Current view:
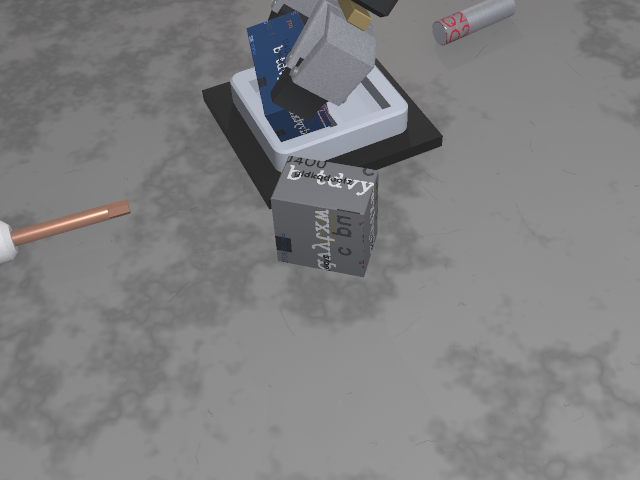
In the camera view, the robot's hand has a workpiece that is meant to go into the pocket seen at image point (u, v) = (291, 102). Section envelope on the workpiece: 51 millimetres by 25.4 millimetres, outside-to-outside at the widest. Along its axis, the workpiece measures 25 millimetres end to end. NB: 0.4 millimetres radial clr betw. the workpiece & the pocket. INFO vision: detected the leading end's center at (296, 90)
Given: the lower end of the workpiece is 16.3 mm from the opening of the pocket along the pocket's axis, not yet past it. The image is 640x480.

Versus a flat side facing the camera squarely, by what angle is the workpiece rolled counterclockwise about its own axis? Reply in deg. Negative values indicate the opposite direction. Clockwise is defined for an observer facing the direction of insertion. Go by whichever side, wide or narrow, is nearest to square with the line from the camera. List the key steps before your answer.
Across its leading end, its midline runs from (271, 99) to (321, 82)
Square to the camera, that would run from (273, 103) to (319, 78)
So it's rolled about 12° clockwise
=> -12

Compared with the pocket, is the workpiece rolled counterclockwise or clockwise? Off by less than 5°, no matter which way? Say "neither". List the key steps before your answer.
Across its leading end, its midline runs from (271, 99) to (321, 82)
Matched to the pocket, that would run from (274, 104) to (319, 76)
So it's rolled about 16° clockwise
=> Clockwise

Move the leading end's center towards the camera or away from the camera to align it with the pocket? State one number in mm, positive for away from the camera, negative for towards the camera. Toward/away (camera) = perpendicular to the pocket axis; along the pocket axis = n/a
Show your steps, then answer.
Leading end at (296, 90), pocket at (291, 102)
Gap along the axis ≈ 16.3 mm
Pushed straight in, it lands at (298, 116)
Its miss has a component of 14.4 px towards the camera
Scale that way ≈ 1.32 px/mm
Offset = 14.4 / 1.32 = 10.9 mm
=> +10.9

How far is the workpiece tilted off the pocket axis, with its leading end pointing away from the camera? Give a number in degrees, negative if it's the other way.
+16

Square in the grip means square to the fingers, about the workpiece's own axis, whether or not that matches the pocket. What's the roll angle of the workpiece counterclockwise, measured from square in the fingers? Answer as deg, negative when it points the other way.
-6

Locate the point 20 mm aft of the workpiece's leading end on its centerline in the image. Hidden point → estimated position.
(284, 67)

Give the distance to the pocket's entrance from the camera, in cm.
43.8 cm

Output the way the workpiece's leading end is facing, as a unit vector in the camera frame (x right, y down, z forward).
[0.27, 0.39, 0.88]

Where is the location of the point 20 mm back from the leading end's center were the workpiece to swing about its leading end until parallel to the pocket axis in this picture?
(294, 56)
